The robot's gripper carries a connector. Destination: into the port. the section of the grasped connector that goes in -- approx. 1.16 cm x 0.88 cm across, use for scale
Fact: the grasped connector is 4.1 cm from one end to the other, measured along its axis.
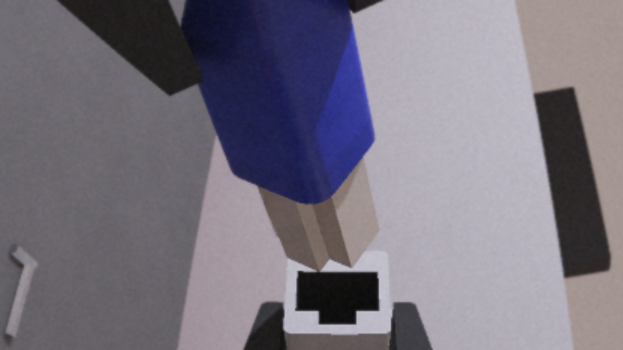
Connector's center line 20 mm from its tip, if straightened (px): (324, 127)
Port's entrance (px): (337, 291)
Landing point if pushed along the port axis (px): (329, 298)
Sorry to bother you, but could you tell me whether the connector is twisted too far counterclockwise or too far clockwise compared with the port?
Clockwise
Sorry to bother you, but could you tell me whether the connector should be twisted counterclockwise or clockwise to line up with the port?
Counterclockwise
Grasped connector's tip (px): (327, 235)
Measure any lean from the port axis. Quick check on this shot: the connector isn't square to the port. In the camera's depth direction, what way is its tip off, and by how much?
Toward the camera, 3.3°
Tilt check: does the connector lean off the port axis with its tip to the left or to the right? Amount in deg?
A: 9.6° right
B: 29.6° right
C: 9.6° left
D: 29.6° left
A
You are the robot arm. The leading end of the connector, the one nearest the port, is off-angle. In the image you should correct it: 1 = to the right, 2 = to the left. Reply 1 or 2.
2
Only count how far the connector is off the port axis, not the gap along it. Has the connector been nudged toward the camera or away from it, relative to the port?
Toward it
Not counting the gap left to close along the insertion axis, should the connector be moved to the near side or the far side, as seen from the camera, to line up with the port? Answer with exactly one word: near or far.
far
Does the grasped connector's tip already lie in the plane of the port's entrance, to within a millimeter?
No
